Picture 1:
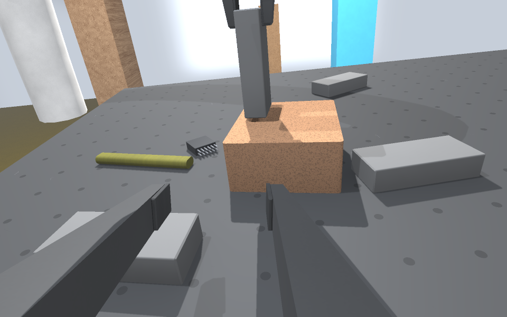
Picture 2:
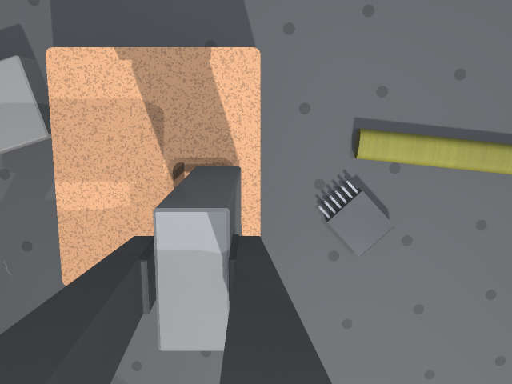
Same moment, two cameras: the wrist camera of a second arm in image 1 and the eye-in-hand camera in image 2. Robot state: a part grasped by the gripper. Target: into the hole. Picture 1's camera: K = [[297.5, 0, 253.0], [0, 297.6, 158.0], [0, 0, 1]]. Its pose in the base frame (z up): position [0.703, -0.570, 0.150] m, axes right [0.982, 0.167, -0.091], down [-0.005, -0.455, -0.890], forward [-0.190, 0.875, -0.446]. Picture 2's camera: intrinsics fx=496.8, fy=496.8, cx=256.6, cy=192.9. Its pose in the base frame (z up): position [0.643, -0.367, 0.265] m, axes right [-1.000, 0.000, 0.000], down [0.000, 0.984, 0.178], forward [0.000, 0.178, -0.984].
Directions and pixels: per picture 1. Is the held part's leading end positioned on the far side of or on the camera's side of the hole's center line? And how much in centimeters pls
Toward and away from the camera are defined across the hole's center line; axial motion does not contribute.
0.0 cm

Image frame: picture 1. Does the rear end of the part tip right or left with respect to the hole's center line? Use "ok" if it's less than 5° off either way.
ok

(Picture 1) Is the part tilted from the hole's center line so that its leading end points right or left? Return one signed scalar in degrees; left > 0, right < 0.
+0.1

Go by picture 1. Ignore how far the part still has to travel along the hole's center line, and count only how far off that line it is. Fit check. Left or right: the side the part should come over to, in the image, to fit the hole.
Right

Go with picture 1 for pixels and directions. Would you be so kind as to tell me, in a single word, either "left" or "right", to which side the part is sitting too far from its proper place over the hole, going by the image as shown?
left
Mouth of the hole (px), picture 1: (267, 112)
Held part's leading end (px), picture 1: (258, 111)
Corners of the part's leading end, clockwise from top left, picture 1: (252, 105), (270, 105), (265, 117), (245, 118)
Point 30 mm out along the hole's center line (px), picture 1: (264, 77)
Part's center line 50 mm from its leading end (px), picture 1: (253, 50)
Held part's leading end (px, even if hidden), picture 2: (218, 211)
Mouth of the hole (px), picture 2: (201, 213)
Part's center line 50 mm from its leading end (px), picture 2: (205, 247)
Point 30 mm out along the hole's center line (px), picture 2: (192, 232)
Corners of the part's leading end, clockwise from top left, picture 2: (196, 168), (239, 168), (239, 253), (198, 253)
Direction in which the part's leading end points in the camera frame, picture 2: [0.00, -0.18, 0.98]
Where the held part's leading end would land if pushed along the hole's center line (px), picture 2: (218, 210)
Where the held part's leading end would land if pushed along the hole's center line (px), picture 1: (259, 113)
